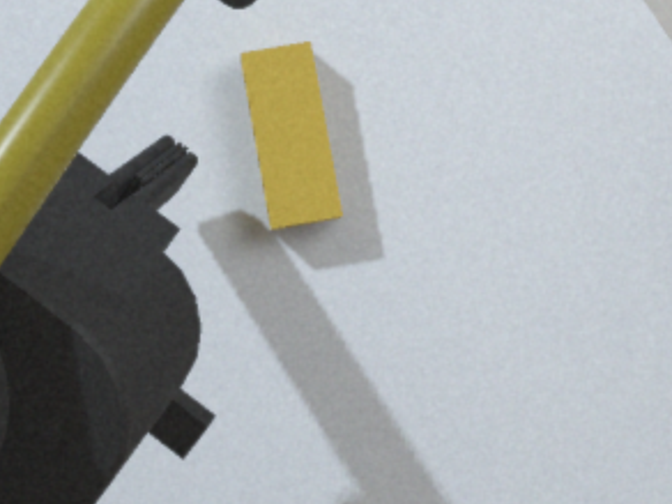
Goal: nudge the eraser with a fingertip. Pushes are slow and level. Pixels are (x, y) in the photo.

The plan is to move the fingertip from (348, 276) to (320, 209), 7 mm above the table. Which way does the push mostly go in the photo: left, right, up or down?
up

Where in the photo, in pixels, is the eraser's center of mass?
(290, 136)

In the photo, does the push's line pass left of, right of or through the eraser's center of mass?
Through it

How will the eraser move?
It slides along with almost no turn.
